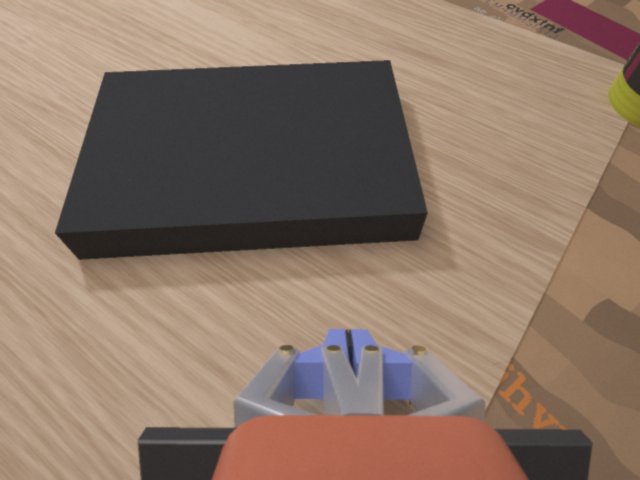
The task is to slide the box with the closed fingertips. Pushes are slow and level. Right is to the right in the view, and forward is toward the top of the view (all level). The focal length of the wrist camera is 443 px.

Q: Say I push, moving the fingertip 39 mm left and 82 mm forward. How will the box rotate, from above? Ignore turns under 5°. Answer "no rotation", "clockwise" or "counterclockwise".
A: no rotation

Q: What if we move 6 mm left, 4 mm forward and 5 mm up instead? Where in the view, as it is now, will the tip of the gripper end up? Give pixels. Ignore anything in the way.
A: (333, 329)

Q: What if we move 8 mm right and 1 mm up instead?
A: (369, 343)

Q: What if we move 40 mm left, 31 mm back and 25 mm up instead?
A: (220, 417)
